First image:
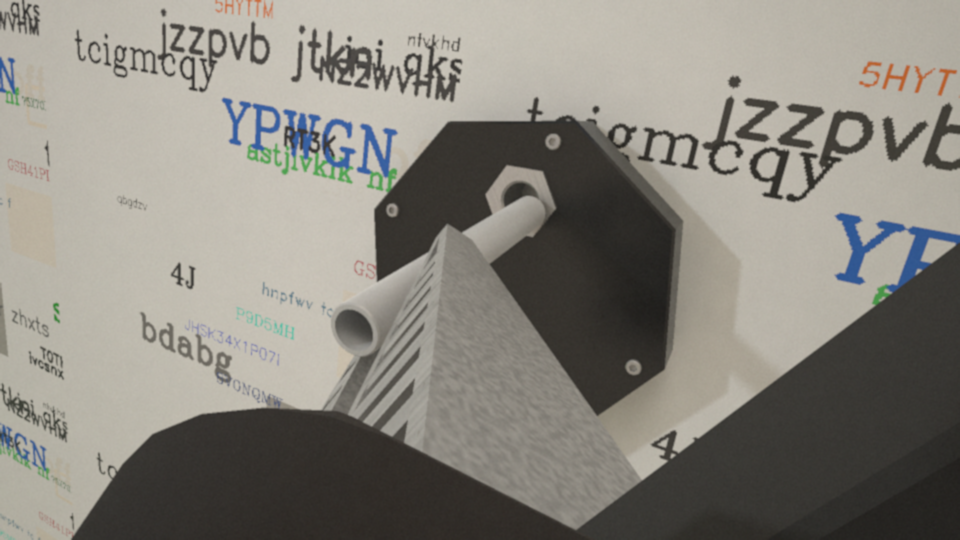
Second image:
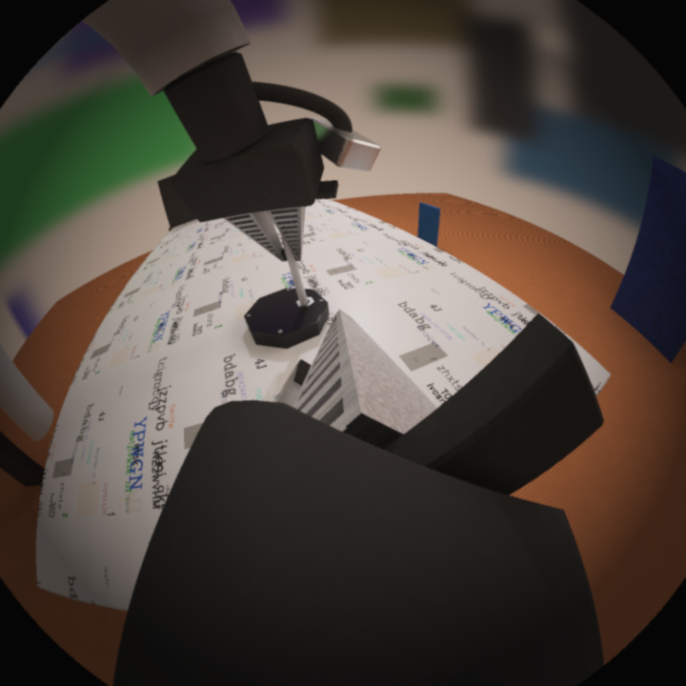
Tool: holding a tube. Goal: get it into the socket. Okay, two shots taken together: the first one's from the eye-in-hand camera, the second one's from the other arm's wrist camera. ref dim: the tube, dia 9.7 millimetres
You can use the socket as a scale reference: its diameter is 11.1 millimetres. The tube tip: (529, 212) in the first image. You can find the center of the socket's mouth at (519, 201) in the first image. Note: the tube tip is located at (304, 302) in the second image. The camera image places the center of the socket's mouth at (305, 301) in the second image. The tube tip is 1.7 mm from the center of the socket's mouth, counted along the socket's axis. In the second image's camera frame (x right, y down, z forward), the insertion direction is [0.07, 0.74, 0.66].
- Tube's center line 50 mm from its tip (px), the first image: (456, 261)
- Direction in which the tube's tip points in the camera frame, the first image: [0.40, -0.30, 0.87]
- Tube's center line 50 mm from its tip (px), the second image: (293, 267)
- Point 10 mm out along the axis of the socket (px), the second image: (303, 294)
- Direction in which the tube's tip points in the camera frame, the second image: [0.14, 0.69, 0.71]
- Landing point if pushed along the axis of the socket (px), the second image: (304, 303)
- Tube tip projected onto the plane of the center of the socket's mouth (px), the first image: (531, 211)
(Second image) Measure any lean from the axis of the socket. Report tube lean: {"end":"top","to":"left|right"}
{"end":"top","to":"left"}
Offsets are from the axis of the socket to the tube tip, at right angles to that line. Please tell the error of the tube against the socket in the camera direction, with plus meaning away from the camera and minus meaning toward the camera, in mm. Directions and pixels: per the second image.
-4.5 mm
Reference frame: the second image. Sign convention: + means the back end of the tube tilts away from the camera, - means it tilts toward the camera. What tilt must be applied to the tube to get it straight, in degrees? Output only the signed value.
+3
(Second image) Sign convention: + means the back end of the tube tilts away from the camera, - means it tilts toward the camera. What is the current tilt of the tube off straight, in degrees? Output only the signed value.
-3
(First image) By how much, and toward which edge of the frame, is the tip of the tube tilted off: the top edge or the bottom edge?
6° toward the top edge
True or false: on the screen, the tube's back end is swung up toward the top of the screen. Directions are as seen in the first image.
False
